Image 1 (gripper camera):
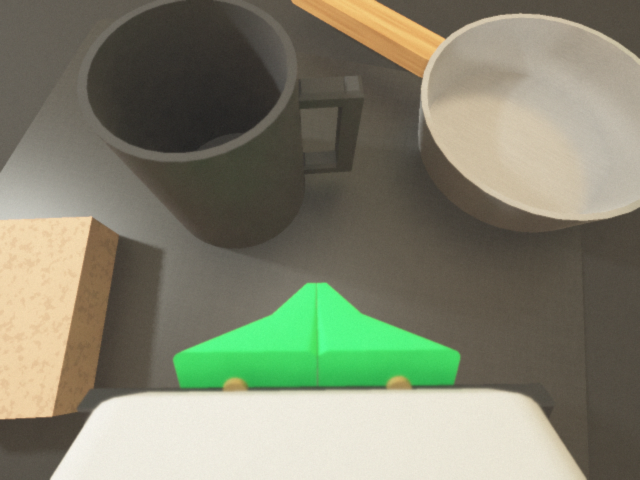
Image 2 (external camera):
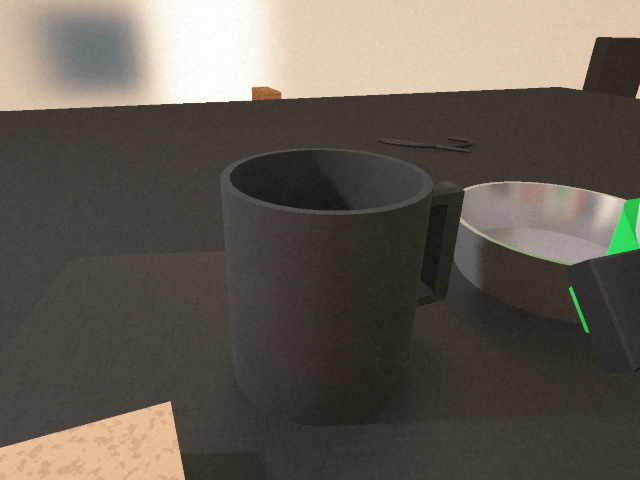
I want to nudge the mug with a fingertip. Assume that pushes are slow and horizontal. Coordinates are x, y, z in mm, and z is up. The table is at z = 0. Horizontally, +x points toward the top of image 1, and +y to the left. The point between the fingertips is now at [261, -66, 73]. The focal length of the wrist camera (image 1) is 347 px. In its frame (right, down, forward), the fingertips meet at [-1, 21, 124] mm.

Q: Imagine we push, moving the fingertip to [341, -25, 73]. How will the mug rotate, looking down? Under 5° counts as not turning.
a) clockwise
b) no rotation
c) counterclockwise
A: b

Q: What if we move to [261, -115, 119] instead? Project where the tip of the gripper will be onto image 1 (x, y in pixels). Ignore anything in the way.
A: [526, 261]

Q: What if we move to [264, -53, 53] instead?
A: [286, 301]
